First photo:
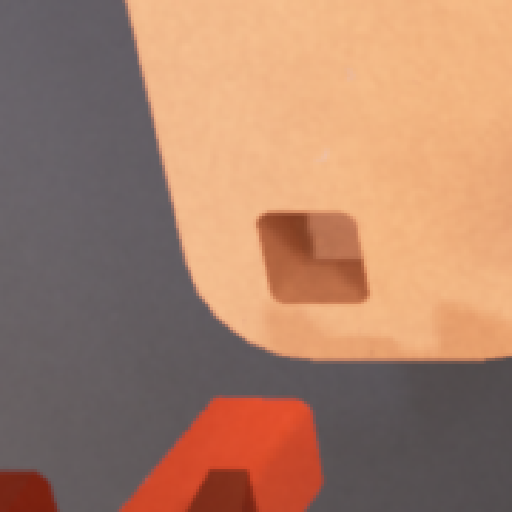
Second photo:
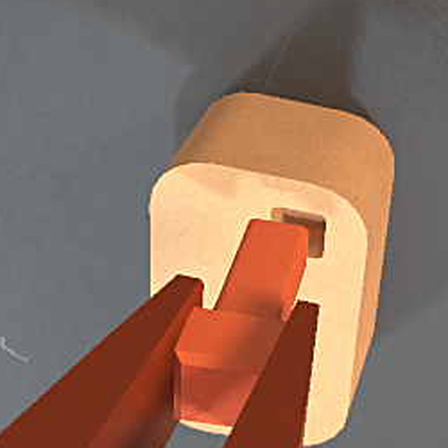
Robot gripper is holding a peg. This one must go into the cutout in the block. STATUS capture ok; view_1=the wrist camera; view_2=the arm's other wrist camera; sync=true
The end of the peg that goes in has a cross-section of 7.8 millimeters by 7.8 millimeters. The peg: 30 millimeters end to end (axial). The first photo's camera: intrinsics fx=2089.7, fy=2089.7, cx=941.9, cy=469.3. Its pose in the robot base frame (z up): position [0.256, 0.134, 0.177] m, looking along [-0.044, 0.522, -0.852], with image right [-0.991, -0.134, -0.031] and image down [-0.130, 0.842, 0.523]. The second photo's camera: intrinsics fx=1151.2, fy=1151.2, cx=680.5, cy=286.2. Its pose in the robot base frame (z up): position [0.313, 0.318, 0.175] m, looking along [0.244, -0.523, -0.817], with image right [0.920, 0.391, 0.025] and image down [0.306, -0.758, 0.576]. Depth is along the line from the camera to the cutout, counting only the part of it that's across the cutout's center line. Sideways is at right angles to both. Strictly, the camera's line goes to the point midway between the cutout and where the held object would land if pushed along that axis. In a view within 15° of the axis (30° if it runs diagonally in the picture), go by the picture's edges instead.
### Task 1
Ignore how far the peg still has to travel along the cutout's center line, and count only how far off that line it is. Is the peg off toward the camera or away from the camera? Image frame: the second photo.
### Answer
toward the camera

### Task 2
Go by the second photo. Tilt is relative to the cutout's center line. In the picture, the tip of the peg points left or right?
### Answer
left

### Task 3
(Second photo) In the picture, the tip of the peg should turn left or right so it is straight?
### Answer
right

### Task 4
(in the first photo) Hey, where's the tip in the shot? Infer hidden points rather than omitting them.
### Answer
[267, 443]

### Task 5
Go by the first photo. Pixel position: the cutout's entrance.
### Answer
[313, 259]

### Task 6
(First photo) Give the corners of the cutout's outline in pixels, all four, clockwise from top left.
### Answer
[253, 212], [355, 212], [371, 304], [272, 304]

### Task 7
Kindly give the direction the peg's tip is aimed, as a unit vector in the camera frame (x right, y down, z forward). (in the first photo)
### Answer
[0.08, -0.49, 0.87]

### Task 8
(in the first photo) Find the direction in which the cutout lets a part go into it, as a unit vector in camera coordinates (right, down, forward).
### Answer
[0.03, -0.52, 0.85]

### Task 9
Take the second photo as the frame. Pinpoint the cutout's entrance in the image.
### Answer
[297, 233]

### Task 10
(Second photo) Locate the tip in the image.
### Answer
[277, 244]

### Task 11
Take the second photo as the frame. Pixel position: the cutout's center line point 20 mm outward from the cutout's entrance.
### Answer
[260, 313]

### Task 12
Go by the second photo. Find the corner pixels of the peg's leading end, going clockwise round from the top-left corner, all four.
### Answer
[249, 215], [310, 226], [305, 271], [246, 262]

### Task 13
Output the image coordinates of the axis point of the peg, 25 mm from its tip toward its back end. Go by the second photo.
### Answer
[232, 371]

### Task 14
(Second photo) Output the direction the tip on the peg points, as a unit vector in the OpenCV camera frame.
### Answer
[-0.06, -0.62, 0.78]

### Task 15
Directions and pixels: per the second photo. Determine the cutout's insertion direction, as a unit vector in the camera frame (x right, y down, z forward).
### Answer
[-0.02, -0.58, 0.82]

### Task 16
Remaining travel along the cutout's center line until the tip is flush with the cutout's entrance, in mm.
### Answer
14.9 mm

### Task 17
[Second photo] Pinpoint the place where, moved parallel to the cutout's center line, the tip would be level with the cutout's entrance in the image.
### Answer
[304, 188]

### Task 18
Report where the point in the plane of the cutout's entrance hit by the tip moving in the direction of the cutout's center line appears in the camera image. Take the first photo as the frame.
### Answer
[324, 349]

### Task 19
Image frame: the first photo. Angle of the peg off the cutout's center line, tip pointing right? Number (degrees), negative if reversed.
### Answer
+4
